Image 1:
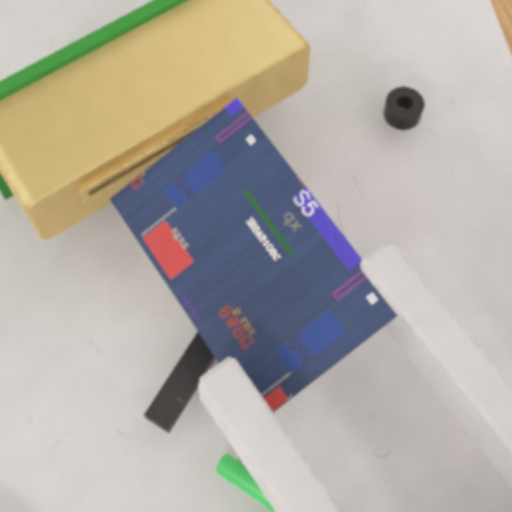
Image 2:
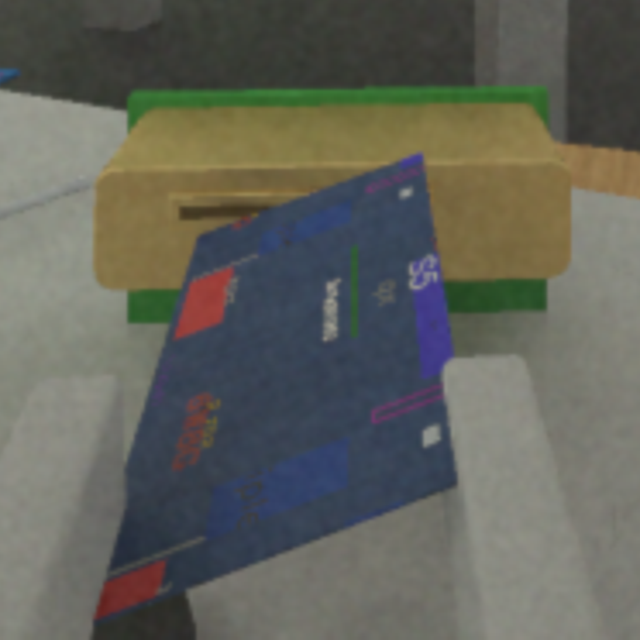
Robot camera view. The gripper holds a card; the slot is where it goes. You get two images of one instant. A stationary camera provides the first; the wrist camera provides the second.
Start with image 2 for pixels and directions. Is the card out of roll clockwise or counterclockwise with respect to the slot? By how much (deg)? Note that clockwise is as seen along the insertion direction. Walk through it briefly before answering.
Across its tip, its midline runs from (204, 234) to (416, 155)
Matched to the slot, that would run from (197, 197) to (423, 191)
So it's rolled about 20° counterclockwise
Answer: Counterclockwise, 20 deg
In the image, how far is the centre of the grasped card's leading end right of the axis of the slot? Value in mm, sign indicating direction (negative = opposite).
1.6
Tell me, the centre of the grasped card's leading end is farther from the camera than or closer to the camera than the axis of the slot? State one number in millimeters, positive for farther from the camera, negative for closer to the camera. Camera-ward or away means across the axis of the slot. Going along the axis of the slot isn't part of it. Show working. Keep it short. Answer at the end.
Image 2: tip at (311, 194), slot at (301, 210)
Image 1: tip at (173, 148), slot at (162, 150)
Let g be the gap along the axis, d the offset away from image 2's camera, and s the offset to the right in image 2
s ≈ 1.6 mm
In image 2 it looks -3.4 mm out along the axis: 0.42 g + 0.91 d - 0.01 s = -3.4
In image 1 it looks 1.4 mm out along the axis: 0.89 g + 0.43 d + 0.16 s = 1.4
Solving: g = 4.0 mm, d = -5.5 mm
Answer: -5.5
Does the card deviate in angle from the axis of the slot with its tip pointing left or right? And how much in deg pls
Left, 1 deg
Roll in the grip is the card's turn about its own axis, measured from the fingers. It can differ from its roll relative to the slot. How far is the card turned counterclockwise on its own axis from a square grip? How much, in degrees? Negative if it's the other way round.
20
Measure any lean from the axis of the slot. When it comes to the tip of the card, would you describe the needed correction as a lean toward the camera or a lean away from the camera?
Away
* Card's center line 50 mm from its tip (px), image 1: (260, 269)
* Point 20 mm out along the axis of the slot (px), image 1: (194, 194)
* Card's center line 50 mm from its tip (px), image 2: (295, 352)
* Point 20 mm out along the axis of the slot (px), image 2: (294, 254)
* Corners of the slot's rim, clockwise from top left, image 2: (179, 206), (422, 200), (422, 214), (179, 219)
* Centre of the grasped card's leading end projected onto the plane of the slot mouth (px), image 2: (312, 186)
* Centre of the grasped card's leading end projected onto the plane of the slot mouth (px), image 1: (166, 139)
